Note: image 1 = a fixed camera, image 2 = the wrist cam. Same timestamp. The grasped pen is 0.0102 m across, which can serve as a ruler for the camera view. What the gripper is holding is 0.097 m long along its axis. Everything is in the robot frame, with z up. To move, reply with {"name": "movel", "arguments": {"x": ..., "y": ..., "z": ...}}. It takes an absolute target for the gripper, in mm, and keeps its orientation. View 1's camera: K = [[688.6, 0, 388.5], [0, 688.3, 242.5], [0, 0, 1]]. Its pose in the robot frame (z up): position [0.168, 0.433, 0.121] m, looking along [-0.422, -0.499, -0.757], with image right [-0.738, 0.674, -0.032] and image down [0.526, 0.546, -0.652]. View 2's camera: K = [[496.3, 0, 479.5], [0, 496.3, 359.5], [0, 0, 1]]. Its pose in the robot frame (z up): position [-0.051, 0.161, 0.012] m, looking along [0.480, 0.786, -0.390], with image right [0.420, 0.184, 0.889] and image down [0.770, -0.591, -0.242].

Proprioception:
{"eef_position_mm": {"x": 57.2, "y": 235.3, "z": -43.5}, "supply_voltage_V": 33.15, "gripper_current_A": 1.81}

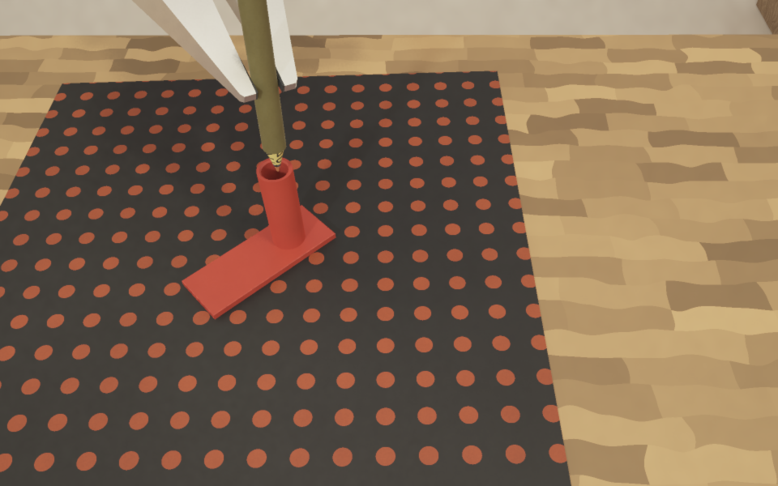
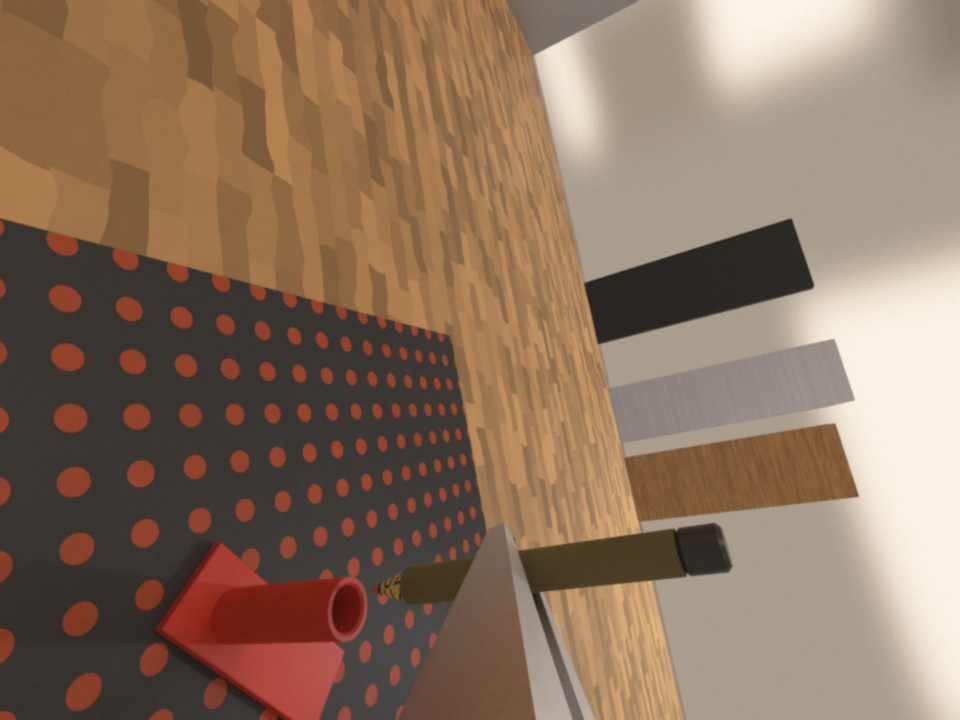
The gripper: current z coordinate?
-43.5 mm

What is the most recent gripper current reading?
1.81 A

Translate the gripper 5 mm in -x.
{"name": "movel", "arguments": {"x": 52.2, "y": 235.3, "z": -43.5}}
